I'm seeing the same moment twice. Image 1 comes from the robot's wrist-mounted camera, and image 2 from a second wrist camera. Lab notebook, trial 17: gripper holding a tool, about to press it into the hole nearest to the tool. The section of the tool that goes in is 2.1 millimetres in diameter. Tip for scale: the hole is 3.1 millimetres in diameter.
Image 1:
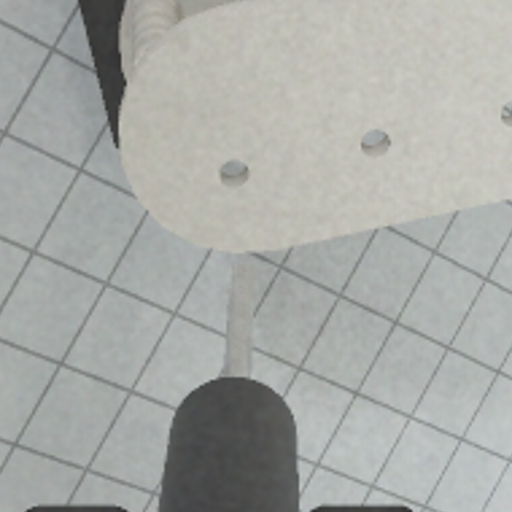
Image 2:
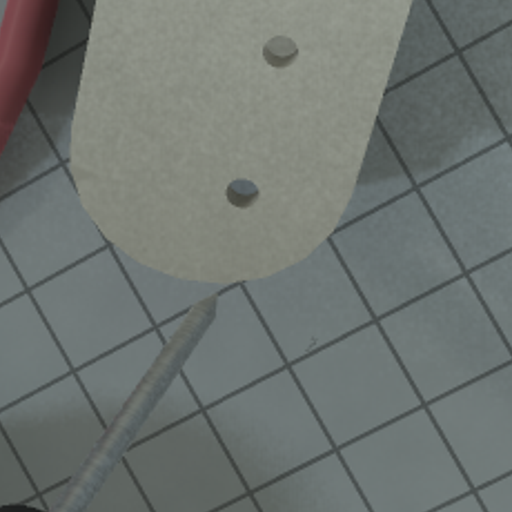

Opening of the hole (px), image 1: (234, 173)
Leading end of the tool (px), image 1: (243, 264)
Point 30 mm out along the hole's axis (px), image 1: (256, 330)
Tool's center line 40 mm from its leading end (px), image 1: (232, 454)
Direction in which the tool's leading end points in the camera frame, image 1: [-0.03, -0.15, 0.99]
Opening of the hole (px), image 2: (242, 193)
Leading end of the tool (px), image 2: (215, 294)
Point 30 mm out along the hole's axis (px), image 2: (206, 361)
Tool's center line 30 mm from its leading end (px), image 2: (77, 495)
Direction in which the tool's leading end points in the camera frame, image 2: [0.48, -0.45, 0.75]
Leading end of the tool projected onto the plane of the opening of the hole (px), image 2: (237, 195)
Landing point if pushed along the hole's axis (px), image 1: (230, 171)

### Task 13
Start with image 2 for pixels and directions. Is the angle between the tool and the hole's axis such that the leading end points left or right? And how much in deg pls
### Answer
Right, 12°

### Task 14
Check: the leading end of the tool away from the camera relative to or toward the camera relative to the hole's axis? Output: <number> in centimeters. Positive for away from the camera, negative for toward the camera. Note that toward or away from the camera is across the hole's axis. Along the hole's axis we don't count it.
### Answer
0.03

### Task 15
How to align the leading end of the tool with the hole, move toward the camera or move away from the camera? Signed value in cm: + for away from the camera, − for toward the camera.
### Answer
-0.03

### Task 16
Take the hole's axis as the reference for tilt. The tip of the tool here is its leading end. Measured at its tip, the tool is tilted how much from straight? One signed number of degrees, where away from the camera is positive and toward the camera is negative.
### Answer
-2°

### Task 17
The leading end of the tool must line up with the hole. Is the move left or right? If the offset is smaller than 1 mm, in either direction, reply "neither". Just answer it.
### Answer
neither

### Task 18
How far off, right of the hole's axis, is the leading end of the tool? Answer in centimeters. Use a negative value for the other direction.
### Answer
-0.04
